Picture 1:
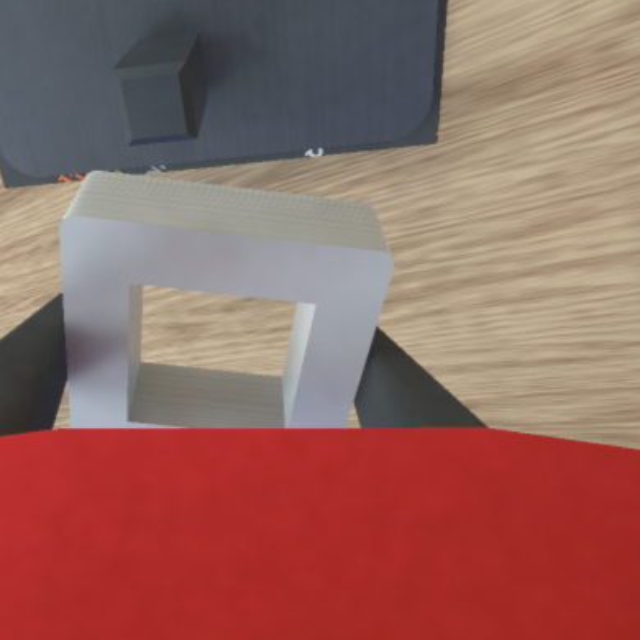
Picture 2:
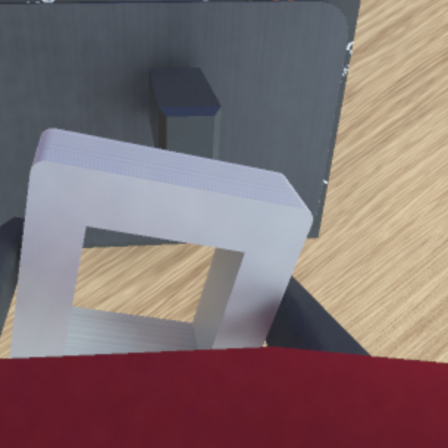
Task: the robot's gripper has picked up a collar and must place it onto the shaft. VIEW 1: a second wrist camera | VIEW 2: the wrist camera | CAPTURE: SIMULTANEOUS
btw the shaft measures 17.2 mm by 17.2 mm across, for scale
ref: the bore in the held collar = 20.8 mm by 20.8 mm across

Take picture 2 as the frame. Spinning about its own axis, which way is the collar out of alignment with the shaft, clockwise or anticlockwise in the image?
It's out clockwise.
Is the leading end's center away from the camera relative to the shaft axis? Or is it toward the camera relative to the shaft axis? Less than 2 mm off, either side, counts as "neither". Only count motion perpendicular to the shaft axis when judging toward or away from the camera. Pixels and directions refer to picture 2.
Toward
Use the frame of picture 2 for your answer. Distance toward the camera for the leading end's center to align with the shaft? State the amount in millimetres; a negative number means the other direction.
-13.3
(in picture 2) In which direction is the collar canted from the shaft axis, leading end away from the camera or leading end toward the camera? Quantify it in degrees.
Away, 2 deg
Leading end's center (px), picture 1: (218, 309)
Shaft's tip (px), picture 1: (154, 107)
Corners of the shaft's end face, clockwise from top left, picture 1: (120, 80), (178, 73), (187, 133), (132, 139)
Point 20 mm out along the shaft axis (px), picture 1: (142, 132)
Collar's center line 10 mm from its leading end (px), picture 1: (215, 353)
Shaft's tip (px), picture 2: (190, 139)
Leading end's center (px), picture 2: (144, 260)
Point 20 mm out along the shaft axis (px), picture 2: (200, 168)
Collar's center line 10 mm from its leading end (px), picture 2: (149, 295)
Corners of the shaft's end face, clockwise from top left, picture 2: (166, 116), (214, 115), (212, 161), (166, 163)
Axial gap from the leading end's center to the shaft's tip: 77.7 mm
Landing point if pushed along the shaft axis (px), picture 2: (126, 106)
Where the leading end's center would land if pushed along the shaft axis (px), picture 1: (233, 141)
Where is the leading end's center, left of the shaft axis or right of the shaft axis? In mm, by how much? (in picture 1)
Right, 19.6 mm
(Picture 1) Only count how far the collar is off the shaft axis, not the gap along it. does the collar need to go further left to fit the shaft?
yes
